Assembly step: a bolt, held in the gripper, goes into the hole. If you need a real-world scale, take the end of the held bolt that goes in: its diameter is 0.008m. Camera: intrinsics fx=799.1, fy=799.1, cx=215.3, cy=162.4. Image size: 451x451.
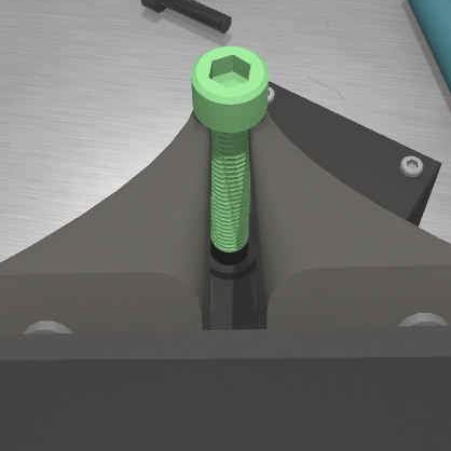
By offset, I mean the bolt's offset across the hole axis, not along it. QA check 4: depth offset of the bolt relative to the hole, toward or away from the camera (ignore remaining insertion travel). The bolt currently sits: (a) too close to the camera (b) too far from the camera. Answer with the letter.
a
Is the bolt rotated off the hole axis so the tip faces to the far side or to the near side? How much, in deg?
1° to the near side
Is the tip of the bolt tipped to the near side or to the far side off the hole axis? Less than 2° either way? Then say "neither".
neither
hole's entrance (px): (229, 247)
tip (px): (229, 236)
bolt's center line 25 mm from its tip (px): (229, 167)
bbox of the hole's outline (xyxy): [209, 230, 248, 265]
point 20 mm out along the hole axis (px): (228, 198)
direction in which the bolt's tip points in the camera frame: [0.01, 0.58, 0.81]
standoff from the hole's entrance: 6.6 mm
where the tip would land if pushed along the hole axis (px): (229, 252)
